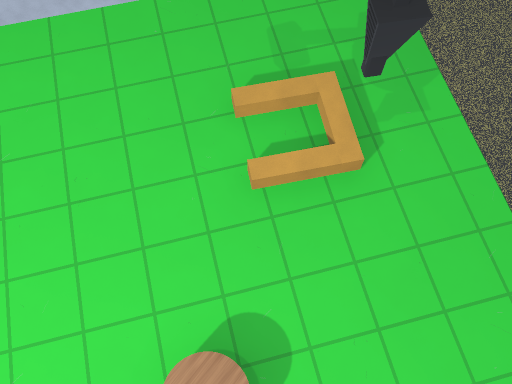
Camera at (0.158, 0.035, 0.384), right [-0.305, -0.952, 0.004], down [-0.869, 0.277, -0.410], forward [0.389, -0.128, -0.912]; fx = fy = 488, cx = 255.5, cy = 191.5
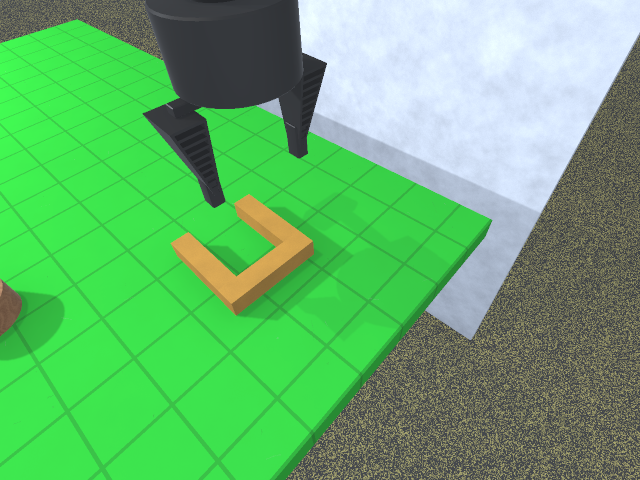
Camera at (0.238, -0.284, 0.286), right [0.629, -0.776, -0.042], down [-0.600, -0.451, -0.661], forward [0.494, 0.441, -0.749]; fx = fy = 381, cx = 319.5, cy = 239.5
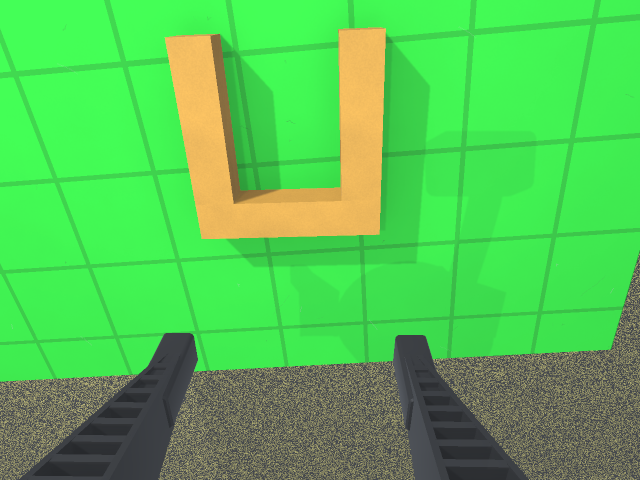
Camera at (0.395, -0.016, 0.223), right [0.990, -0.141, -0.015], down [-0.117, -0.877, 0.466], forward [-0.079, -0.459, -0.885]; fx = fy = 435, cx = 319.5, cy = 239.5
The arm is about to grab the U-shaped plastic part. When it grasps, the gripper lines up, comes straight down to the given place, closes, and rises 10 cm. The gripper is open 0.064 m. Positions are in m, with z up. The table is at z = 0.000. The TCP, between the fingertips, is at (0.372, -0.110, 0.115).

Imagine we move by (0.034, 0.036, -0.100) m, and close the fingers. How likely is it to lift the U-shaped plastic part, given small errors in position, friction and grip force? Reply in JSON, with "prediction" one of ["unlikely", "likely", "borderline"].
{"prediction": "likely"}

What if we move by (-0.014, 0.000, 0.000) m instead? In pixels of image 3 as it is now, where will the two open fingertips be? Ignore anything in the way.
(155, 351) and (351, 353)

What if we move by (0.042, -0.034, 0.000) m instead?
(337, 408) and (519, 410)

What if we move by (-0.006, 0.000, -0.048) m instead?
(213, 271) and (364, 272)

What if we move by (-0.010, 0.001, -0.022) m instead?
(186, 307) and (359, 308)
